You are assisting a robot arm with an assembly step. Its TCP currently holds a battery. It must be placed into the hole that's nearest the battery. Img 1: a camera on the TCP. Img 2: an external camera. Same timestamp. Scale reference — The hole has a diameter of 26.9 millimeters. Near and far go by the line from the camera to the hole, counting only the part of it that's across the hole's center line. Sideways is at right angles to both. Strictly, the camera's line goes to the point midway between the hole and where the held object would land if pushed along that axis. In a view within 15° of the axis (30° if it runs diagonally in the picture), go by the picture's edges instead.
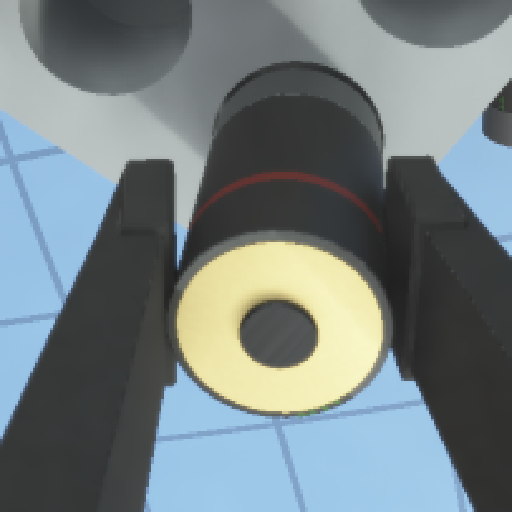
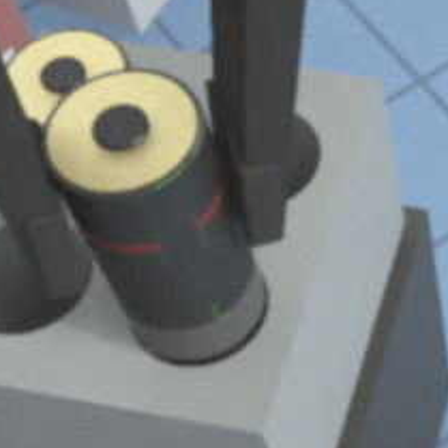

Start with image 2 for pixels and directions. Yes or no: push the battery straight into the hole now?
Yes. It's lined up and straight, so guide it straight in.

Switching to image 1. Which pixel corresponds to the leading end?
(297, 146)

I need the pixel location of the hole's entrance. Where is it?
(298, 142)

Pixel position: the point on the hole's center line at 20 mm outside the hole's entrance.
(292, 201)

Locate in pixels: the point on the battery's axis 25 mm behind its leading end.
(290, 225)

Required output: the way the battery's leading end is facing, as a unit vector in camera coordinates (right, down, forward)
[0.13, -0.43, 0.89]

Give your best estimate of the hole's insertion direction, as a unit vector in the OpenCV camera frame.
[0.13, -0.43, 0.89]

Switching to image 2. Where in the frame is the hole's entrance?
(199, 305)

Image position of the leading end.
(197, 300)

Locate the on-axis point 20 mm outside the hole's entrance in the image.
(172, 245)

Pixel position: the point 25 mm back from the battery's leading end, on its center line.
(163, 223)

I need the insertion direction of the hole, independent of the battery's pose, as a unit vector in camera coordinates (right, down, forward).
[0.04, 0.48, 0.88]

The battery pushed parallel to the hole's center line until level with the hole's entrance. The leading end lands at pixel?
(199, 305)

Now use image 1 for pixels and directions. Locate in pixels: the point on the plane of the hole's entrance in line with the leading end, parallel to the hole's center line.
(298, 141)
